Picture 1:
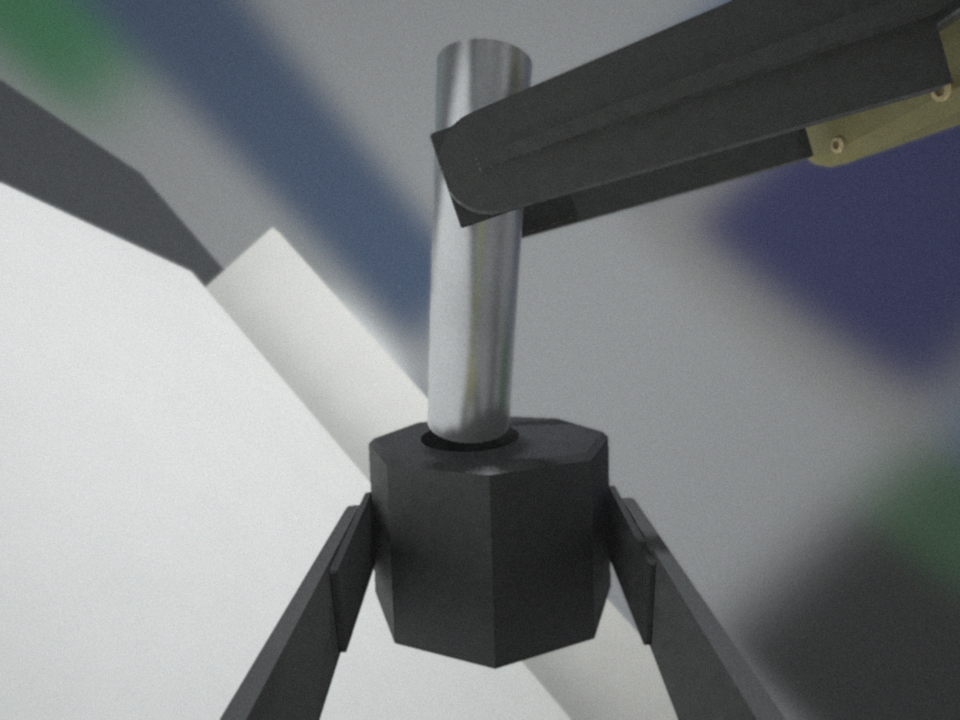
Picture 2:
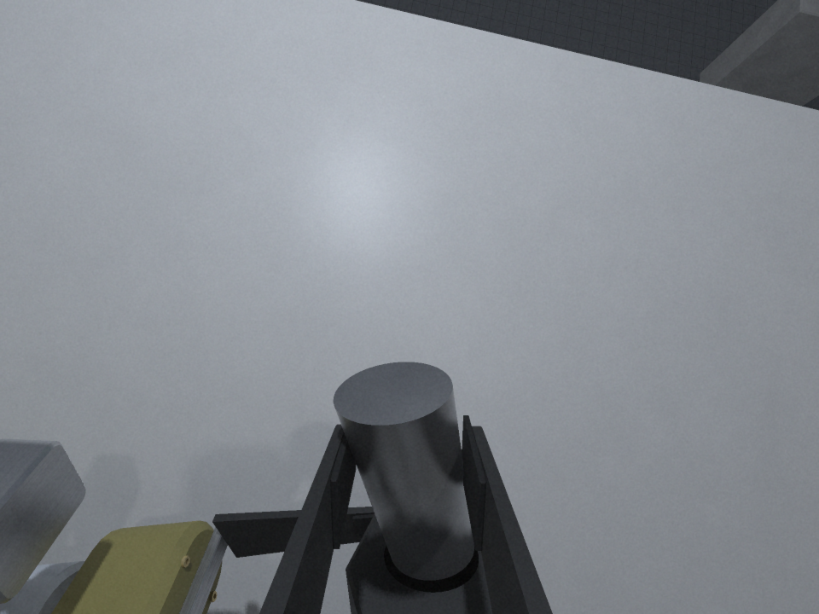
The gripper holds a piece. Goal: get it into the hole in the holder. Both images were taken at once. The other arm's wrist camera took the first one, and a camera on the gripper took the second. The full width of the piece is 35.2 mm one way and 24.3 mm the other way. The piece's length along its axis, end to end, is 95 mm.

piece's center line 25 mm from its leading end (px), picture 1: (472, 337)
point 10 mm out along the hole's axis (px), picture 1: (469, 401)
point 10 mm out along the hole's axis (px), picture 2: (432, 541)
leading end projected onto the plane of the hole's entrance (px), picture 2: (431, 554)
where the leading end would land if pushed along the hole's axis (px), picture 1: (469, 435)
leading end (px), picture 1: (468, 420)
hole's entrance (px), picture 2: (431, 555)
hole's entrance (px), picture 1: (470, 435)
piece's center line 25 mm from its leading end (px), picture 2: (424, 517)

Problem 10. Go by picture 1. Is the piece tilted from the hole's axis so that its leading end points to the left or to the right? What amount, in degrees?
4 degrees left

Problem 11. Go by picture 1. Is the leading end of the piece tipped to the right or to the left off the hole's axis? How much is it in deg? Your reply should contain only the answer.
4 degrees left
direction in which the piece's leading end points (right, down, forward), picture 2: [0.15, 0.81, 0.57]
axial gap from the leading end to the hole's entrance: 4.5 mm
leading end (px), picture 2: (432, 548)

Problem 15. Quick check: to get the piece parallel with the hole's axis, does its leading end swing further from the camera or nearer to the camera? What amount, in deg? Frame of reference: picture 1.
9 degrees nearer
